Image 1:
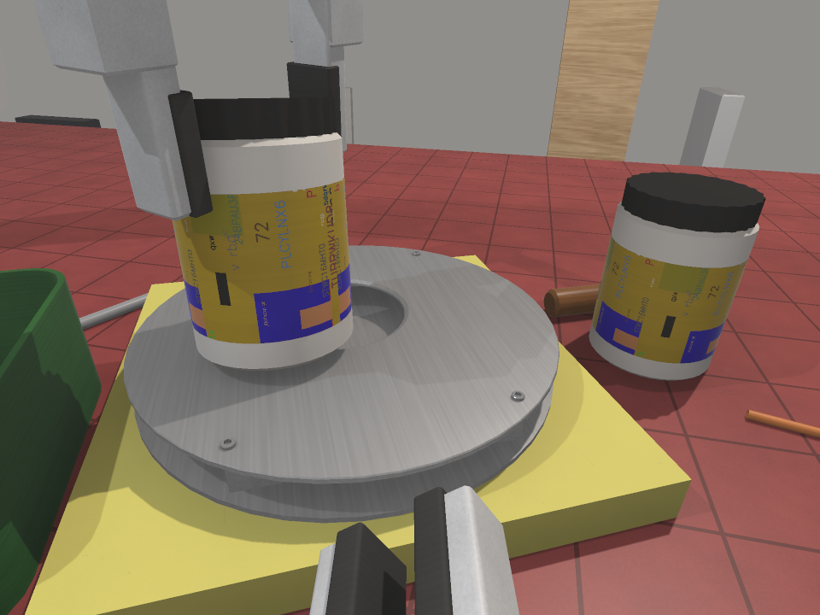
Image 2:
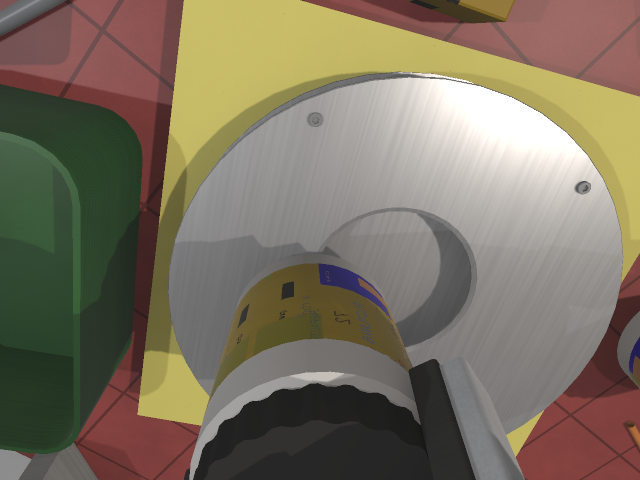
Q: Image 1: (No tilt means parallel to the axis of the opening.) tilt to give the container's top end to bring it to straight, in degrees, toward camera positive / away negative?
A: +7°
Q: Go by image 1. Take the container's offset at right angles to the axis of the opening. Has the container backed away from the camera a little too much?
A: No
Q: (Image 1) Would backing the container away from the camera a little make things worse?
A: No
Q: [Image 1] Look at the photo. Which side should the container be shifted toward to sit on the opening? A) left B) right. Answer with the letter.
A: B
